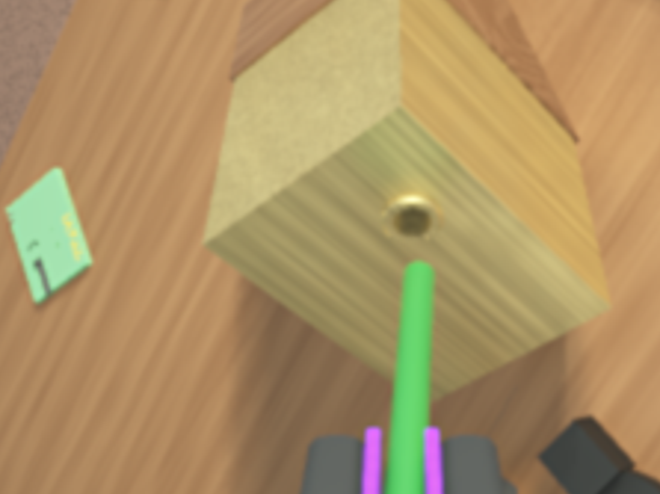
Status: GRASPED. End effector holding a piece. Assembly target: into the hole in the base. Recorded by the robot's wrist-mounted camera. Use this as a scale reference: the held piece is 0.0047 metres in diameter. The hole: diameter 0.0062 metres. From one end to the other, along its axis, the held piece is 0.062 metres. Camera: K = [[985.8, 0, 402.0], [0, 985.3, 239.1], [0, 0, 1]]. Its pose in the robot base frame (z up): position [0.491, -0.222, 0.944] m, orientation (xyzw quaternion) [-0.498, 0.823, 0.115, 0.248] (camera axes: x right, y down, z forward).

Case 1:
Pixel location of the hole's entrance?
[412, 222]

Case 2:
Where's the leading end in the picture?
[419, 274]

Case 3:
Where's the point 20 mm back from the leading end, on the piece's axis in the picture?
[413, 358]

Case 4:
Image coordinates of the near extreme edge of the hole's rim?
[411, 207]

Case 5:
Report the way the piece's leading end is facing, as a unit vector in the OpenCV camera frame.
[0.05, -0.53, 0.85]

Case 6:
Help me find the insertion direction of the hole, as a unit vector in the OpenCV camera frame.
[-0.01, -0.68, 0.73]

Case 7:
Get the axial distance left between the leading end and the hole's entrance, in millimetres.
9.0

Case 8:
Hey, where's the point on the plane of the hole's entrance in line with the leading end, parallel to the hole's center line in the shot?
[417, 234]

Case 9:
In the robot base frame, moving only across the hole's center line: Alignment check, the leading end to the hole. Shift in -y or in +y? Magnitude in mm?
1.0 mm -y

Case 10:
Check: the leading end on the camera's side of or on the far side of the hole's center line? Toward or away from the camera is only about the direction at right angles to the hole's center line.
Far side

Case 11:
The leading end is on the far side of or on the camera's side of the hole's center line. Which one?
Far side

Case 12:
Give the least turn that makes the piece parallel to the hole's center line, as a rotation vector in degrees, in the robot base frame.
[-3, -11, -4]

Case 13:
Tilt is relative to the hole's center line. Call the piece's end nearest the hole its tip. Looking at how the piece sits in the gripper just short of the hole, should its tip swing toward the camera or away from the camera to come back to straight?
Its tip should swing 11° toward the camera.

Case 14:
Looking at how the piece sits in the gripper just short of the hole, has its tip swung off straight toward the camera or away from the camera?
Its tip has swung 11° away from the camera.

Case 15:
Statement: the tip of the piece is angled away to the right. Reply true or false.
true

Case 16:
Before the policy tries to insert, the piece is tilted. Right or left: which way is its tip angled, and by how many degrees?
Right, 3 degrees

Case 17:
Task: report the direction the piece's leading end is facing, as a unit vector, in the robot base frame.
[0.70, 0.08, -0.71]
